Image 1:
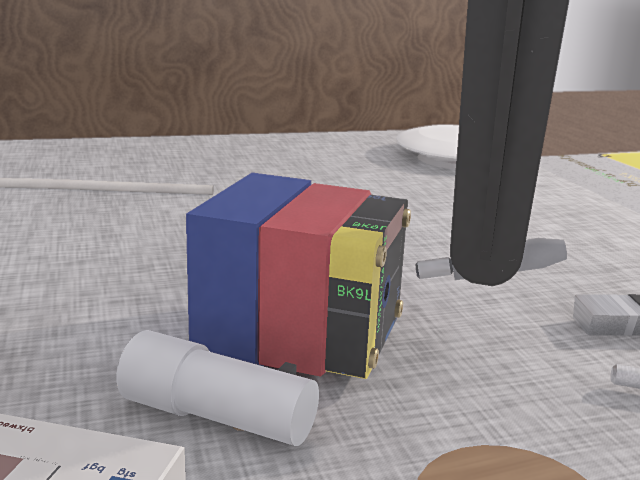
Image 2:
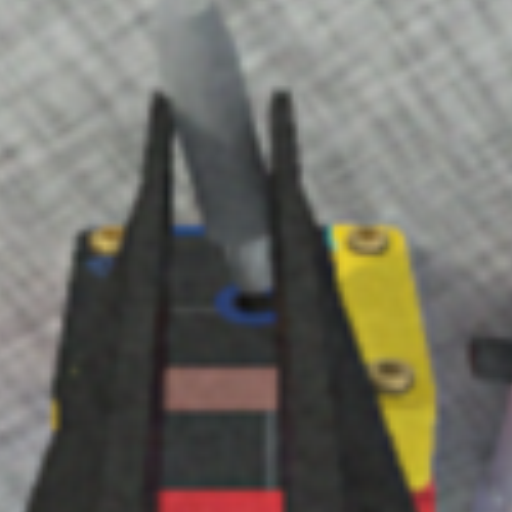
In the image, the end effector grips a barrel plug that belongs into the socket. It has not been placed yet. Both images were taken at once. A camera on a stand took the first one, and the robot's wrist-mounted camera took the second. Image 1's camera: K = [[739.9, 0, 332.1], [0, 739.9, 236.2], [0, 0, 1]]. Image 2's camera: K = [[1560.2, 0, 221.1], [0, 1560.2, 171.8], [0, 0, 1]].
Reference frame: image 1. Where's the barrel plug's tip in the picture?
(416, 270)
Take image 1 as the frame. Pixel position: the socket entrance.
(386, 291)
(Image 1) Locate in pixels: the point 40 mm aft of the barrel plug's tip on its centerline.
(550, 251)
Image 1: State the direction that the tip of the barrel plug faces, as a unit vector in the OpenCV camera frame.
[-0.98, 0.15, 0.15]
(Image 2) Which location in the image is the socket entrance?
(254, 302)
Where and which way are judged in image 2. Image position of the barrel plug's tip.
(256, 281)
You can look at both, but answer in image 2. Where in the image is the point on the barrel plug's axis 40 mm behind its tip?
(190, 32)
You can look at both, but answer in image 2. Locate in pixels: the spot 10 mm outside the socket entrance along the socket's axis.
(255, 237)
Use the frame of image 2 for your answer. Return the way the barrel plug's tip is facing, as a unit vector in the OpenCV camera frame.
[0.19, 0.73, 0.66]
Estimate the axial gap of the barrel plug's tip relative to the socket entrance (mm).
9 mm
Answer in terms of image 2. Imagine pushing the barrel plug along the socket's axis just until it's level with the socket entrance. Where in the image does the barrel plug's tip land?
(255, 338)
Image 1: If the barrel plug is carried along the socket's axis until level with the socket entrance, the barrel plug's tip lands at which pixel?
(388, 266)
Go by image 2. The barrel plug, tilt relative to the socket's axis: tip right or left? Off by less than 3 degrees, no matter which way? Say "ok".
right
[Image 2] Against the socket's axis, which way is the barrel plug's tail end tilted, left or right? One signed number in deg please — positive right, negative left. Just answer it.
-11
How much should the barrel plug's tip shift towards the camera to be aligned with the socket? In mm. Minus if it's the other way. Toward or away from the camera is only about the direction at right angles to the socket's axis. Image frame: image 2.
-9
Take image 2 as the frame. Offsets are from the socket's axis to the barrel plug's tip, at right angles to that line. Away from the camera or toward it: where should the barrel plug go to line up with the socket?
Away from it
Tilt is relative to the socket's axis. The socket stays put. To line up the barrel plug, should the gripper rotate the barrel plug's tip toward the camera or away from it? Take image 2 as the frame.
Rotate the tip 14° toward the camera.
